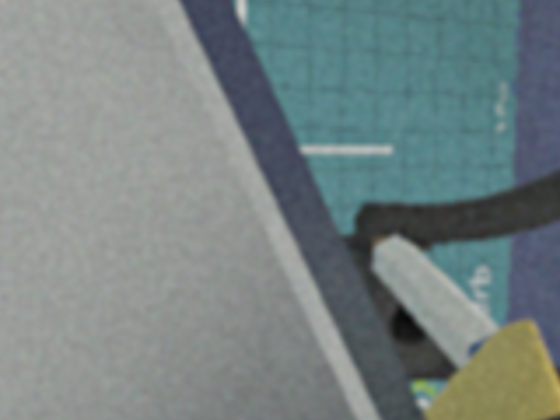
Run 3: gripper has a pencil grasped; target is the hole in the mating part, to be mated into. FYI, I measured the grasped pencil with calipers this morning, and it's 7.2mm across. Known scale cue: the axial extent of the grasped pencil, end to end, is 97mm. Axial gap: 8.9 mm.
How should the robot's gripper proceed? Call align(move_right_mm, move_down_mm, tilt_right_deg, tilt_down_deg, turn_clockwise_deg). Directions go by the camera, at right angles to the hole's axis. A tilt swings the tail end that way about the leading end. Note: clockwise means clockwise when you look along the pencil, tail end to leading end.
align(8.2, 17.5, 0, -6, 0)
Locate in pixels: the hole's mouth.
(411, 324)
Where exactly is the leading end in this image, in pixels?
(374, 237)
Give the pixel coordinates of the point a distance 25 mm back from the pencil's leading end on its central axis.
(415, 280)
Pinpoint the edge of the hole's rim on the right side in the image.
(431, 322)
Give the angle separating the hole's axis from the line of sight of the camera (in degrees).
20°
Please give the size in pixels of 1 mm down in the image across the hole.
5.4
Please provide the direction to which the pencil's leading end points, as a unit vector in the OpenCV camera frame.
[-0.38, -0.29, 0.88]
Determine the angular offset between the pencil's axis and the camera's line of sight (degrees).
20°
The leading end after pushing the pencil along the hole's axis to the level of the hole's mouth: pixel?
(362, 230)
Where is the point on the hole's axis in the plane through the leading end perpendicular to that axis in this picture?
(425, 335)
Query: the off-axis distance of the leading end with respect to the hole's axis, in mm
19.3 mm
